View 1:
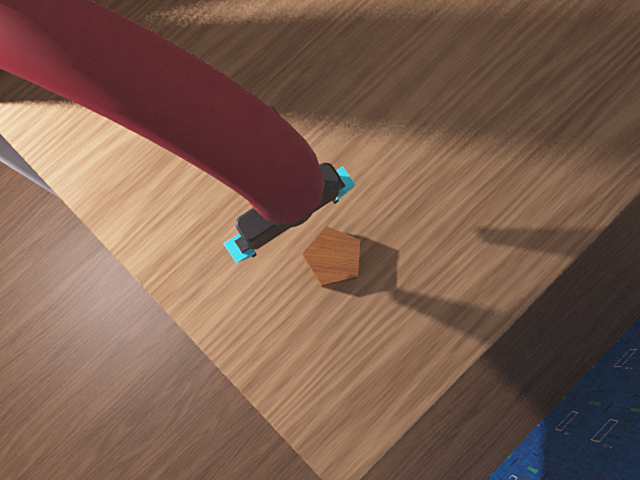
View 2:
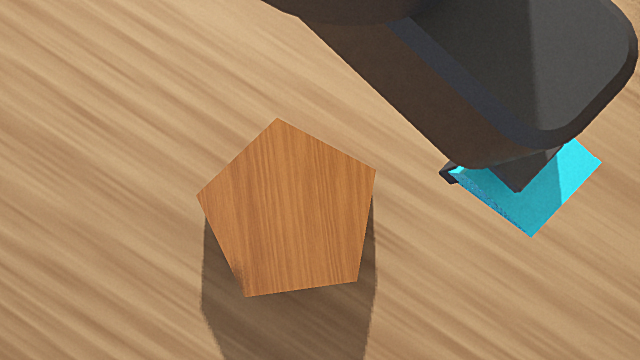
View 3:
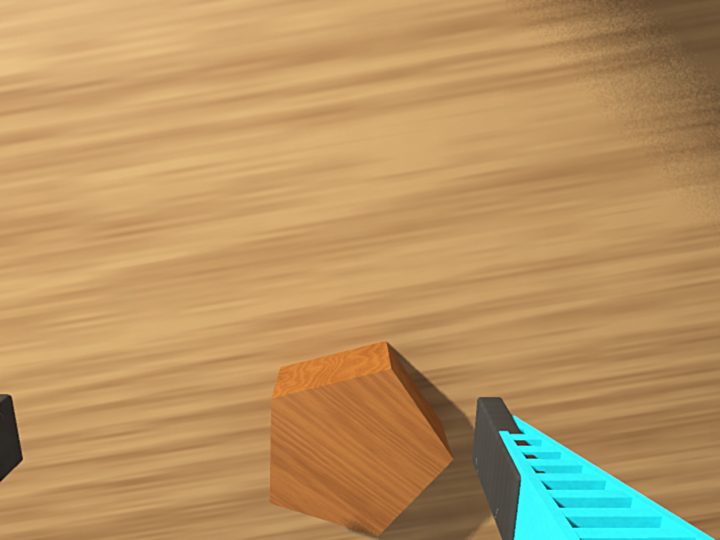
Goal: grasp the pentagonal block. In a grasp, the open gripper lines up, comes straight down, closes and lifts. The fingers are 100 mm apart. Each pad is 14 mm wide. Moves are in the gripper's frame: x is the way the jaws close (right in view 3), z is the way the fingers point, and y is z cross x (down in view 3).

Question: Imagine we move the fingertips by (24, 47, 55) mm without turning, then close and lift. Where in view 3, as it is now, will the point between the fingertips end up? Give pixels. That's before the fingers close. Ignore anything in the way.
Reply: (352, 460)

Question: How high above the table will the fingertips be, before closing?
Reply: 29 mm

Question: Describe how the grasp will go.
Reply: The fingers miss it, and close on air.
